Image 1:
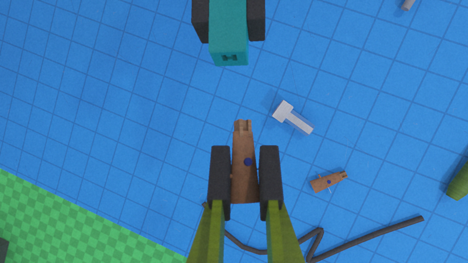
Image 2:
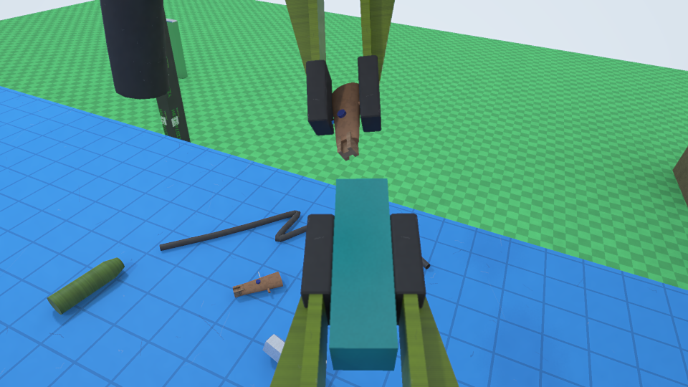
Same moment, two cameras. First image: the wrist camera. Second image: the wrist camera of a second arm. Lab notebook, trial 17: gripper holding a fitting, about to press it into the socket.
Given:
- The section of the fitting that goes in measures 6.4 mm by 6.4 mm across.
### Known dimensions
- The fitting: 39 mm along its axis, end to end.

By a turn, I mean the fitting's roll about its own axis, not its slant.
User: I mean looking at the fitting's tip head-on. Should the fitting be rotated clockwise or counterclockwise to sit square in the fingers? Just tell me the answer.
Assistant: Clockwise
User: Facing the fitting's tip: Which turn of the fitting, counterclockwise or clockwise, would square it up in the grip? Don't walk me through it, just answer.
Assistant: Clockwise
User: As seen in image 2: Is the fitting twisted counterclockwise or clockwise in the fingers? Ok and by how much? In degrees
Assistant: Counterclockwise, 26 degrees
